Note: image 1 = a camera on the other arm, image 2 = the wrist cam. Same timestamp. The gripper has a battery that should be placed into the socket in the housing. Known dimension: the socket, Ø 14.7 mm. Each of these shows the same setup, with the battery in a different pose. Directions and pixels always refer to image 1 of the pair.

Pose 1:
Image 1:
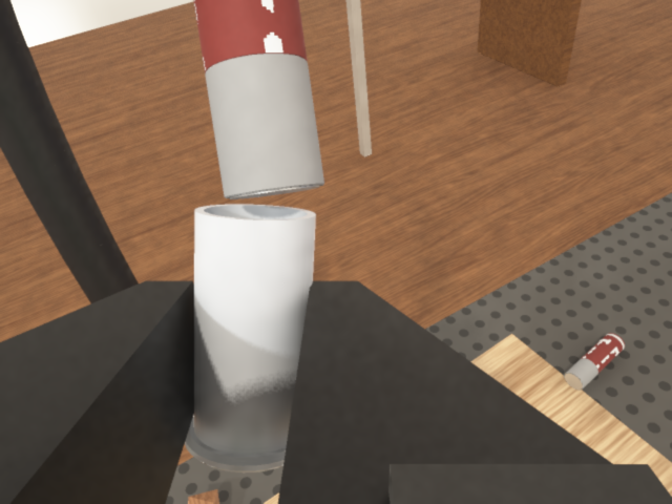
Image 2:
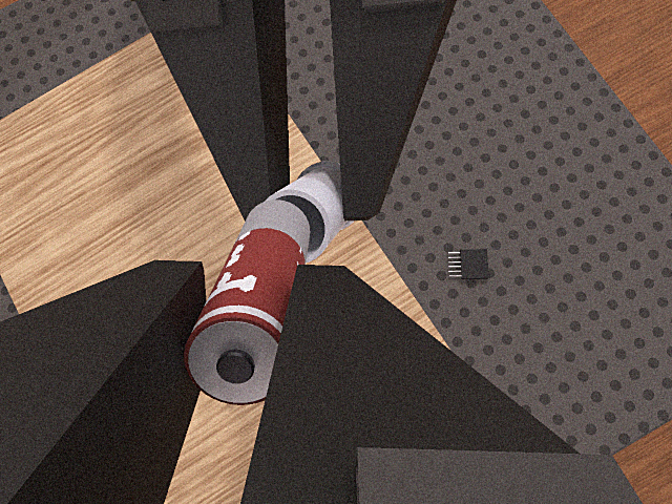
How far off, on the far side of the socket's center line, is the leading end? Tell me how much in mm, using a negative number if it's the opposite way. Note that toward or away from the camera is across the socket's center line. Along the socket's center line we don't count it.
0

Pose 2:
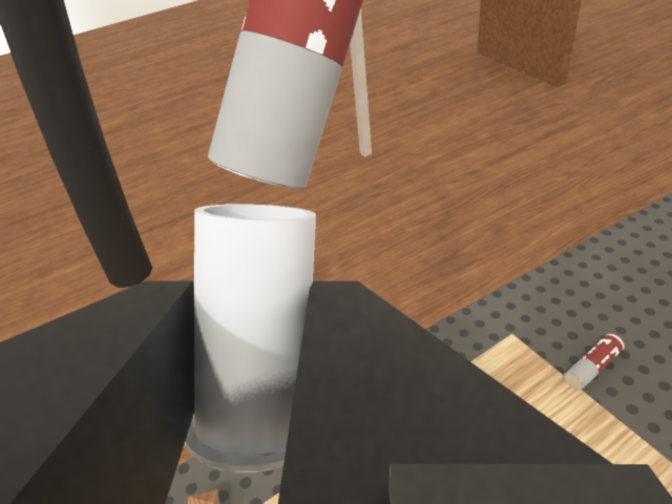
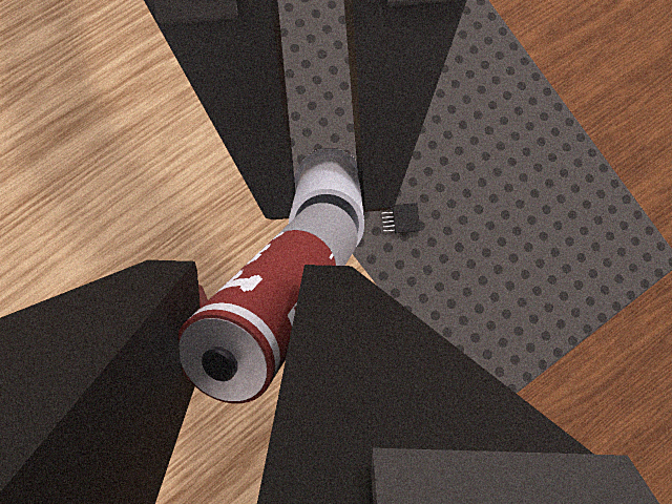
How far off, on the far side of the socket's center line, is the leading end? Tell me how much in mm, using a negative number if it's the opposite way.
0

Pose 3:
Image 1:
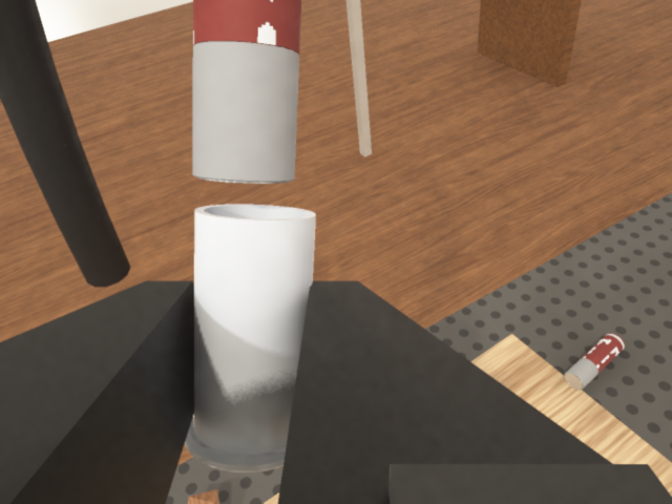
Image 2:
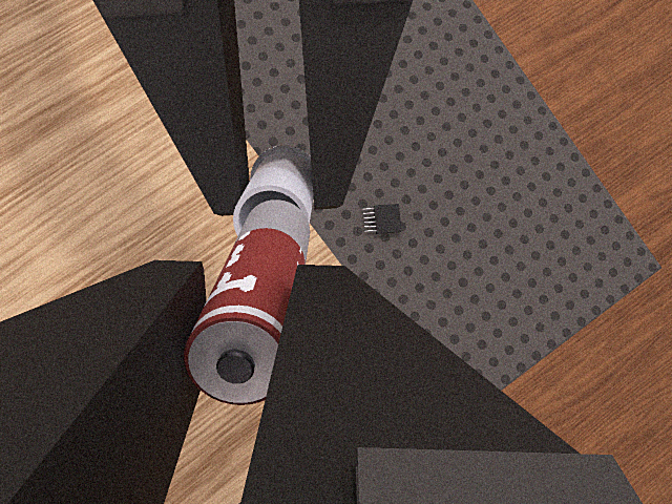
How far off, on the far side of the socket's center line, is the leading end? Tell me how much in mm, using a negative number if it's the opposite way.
1
